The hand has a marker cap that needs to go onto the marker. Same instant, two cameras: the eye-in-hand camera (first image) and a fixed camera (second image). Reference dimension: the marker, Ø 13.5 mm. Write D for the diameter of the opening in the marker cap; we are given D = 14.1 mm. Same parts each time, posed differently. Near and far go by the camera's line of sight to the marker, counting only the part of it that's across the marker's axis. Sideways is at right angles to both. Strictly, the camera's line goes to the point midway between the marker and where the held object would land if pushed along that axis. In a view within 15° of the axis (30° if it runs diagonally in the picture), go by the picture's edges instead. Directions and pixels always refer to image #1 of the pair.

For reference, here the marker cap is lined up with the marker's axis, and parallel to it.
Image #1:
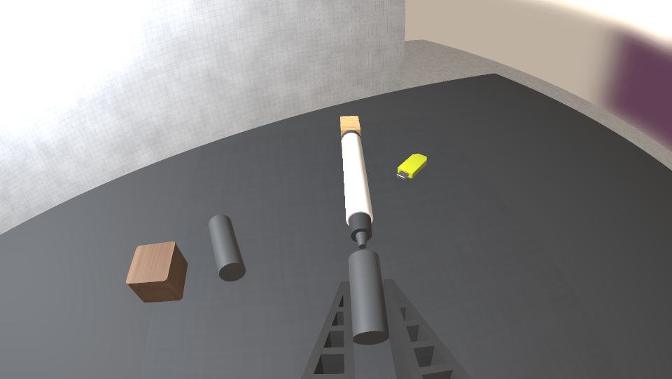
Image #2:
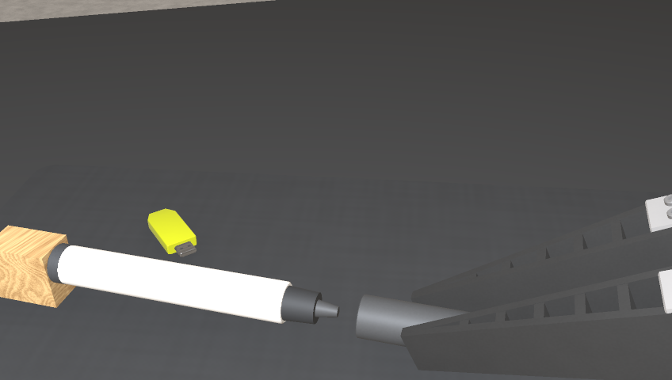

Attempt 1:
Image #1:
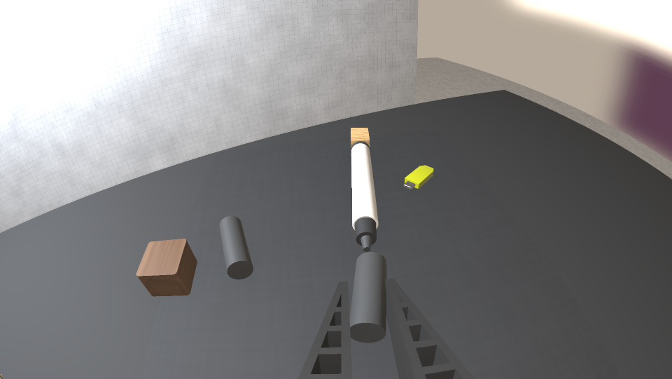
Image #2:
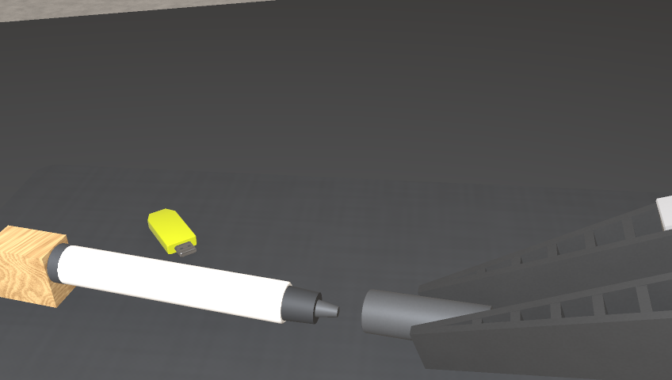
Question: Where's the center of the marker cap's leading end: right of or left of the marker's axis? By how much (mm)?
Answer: 2.1 mm right
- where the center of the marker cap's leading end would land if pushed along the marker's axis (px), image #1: (370, 247)
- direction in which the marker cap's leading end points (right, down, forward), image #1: [0.13, -0.49, 0.86]

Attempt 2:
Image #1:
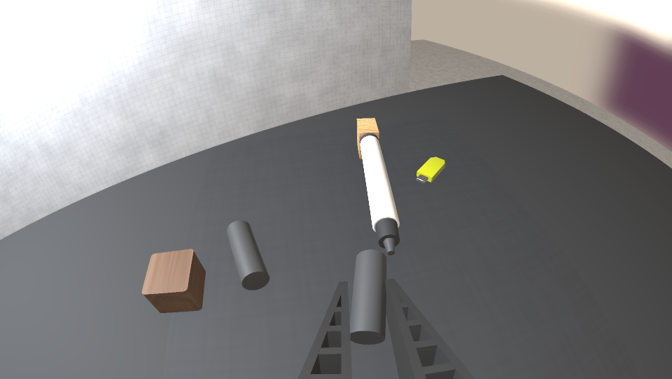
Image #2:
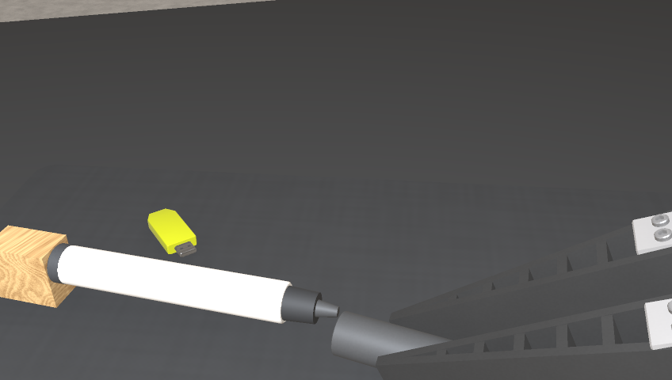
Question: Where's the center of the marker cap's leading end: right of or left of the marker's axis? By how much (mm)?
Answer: 11.0 mm left
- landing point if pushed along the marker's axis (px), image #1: (370, 253)
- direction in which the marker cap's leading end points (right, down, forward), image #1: [0.12, -0.62, 0.77]

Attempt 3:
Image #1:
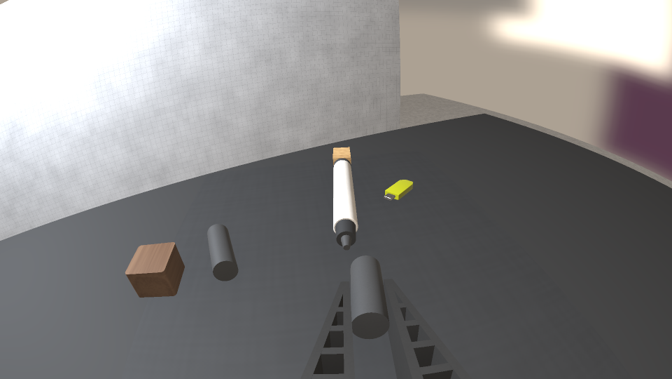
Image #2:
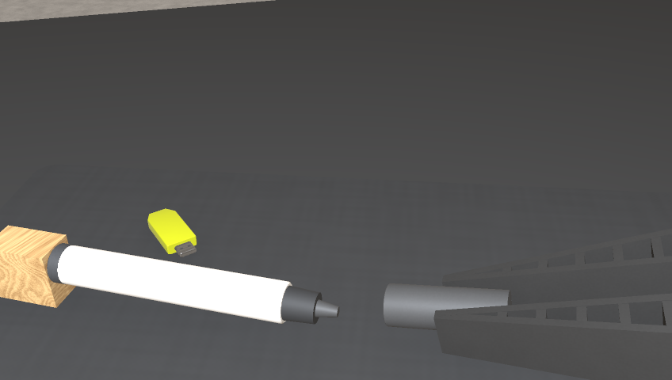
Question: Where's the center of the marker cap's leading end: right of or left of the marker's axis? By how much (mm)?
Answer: 9.7 mm right
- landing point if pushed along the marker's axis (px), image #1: (363, 248)
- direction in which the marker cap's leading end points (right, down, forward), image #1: [0.04, -0.32, 0.95]

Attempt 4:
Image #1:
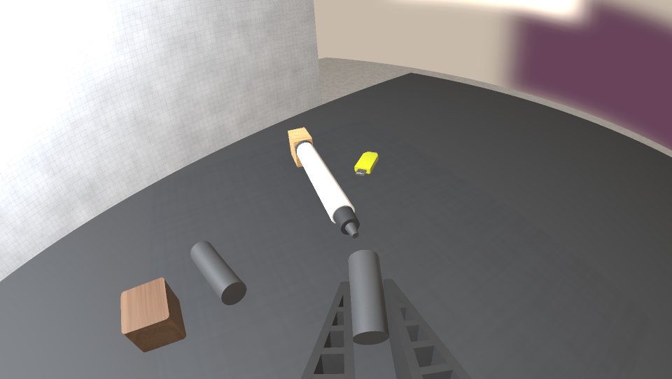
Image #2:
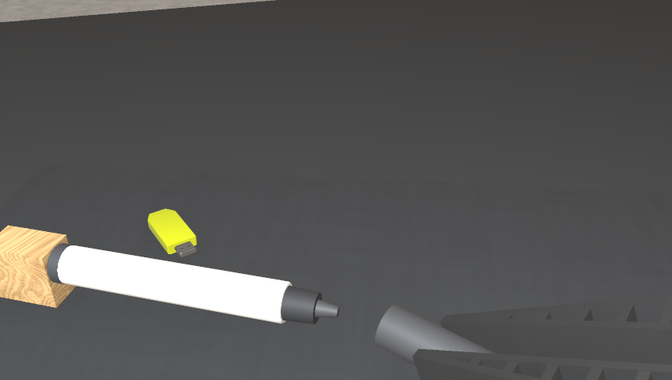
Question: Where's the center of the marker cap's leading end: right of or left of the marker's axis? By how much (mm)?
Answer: 2.7 mm left
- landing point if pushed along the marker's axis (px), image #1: (350, 236)
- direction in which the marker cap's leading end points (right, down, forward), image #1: [-0.01, -0.63, 0.78]

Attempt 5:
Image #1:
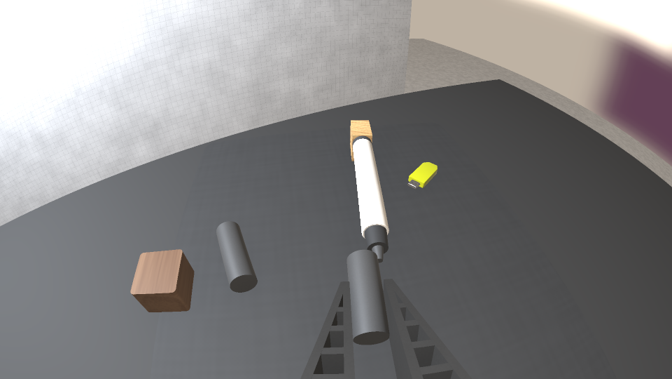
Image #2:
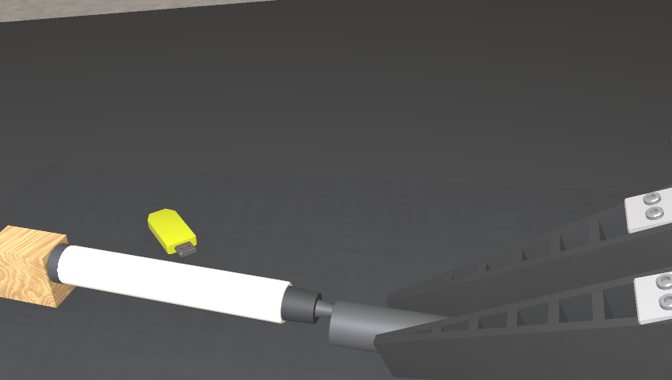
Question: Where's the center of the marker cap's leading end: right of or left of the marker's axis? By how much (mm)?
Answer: 9.1 mm left
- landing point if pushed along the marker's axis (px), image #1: (362, 257)
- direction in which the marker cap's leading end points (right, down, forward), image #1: [-0.04, -0.63, 0.77]
